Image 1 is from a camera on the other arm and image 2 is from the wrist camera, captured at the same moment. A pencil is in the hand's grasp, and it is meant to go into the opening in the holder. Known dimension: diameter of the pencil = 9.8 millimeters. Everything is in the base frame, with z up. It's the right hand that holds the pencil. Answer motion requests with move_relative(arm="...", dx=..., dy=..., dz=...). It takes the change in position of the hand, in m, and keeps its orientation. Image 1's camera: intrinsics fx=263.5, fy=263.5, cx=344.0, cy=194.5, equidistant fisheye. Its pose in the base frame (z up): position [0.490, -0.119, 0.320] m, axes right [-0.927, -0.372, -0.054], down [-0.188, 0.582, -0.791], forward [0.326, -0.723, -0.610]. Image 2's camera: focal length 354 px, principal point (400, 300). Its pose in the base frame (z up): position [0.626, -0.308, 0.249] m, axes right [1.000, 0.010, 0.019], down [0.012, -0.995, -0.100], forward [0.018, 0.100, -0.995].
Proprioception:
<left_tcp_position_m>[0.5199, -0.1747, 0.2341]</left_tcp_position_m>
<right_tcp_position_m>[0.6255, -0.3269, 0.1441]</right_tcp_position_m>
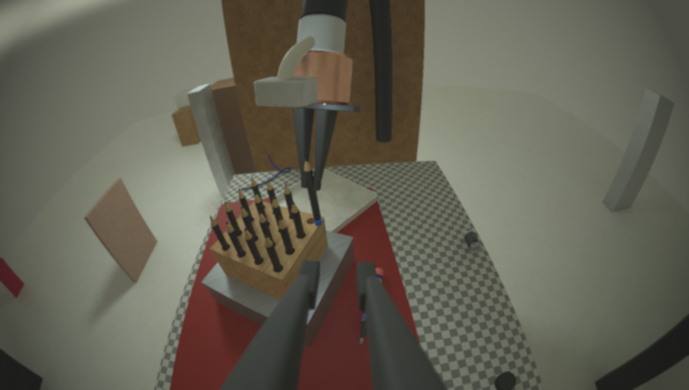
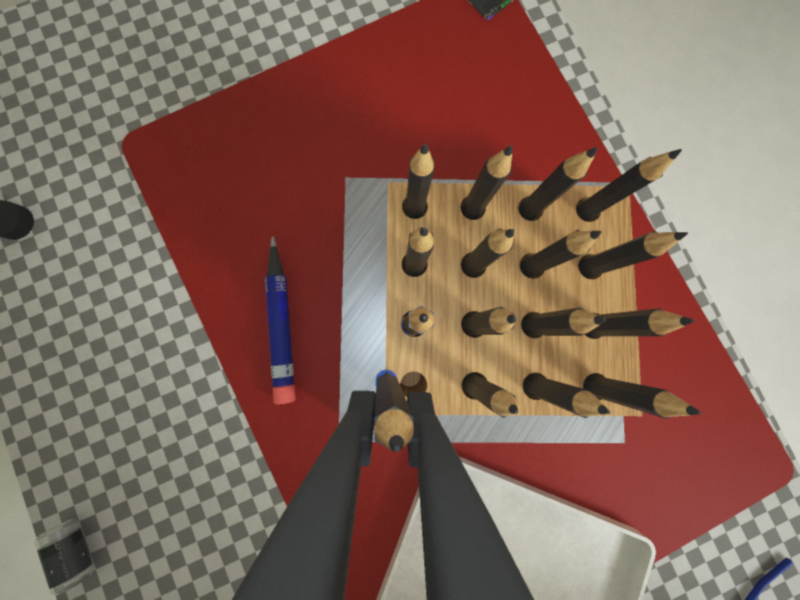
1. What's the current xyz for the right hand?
[0.6255, -0.3269, 0.1441]
